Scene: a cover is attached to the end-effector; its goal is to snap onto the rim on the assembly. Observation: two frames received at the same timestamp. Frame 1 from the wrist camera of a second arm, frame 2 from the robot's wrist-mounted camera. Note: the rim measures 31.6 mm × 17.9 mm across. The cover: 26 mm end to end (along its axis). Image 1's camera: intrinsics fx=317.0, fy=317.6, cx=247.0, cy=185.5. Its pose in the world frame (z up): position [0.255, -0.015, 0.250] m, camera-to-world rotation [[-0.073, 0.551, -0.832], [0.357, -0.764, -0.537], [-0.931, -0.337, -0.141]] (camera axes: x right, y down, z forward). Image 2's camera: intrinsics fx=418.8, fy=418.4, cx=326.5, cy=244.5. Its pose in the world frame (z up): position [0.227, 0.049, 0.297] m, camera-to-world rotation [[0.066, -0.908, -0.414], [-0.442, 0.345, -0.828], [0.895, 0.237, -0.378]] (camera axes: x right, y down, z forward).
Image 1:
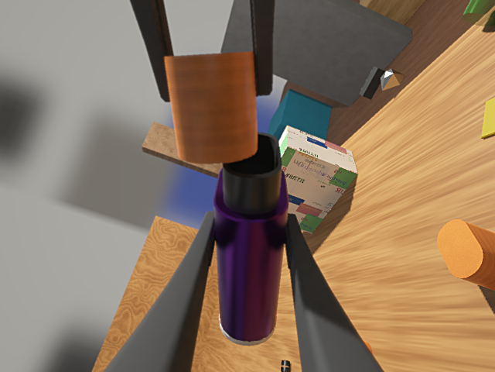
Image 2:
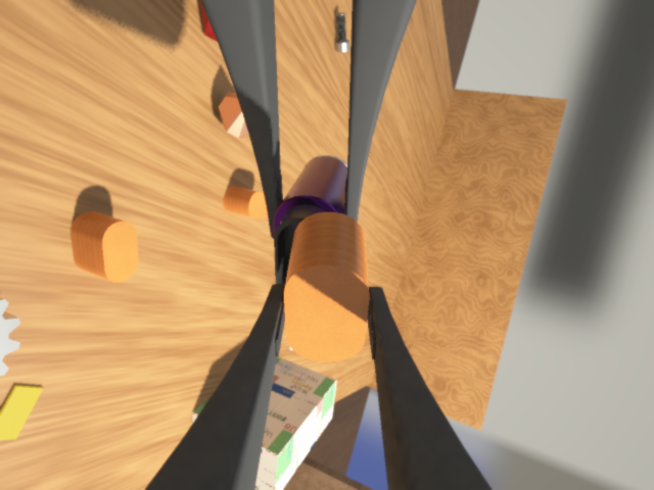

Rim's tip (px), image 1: (252, 151)
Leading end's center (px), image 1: (221, 145)
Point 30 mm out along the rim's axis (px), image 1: (255, 51)
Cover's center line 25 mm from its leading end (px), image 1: (213, 57)
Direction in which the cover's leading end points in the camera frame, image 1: [0.05, 0.92, 0.38]
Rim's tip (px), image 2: (301, 262)
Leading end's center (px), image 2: (328, 260)
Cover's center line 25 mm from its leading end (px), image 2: (326, 316)
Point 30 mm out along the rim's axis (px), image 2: (282, 312)
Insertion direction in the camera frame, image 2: [0.11, -0.41, 0.91]
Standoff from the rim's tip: 4 mm
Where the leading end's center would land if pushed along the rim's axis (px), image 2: (330, 255)
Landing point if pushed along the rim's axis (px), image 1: (221, 156)
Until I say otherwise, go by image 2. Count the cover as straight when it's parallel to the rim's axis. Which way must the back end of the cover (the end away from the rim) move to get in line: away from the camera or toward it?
Toward it
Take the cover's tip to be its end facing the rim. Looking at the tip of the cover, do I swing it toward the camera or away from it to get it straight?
Away
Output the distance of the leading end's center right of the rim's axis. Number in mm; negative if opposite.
8
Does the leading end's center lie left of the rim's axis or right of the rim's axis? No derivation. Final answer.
Right
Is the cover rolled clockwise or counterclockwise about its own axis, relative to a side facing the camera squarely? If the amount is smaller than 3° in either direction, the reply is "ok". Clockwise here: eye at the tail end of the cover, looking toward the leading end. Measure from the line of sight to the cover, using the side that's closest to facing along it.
ok
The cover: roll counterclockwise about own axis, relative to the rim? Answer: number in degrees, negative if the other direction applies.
-1
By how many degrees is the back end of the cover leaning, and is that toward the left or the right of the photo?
7°, toward the right.
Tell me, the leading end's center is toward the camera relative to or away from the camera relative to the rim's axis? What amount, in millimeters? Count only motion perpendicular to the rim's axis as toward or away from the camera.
Toward, 6 mm
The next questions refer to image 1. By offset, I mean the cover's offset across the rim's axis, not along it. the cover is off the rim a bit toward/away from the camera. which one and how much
toward, 3 mm
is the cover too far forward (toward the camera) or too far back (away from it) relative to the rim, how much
too far forward, 3 mm
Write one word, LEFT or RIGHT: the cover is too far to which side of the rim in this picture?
LEFT
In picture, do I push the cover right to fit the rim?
Yes
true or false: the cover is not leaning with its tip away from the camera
true
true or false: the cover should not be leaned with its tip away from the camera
false
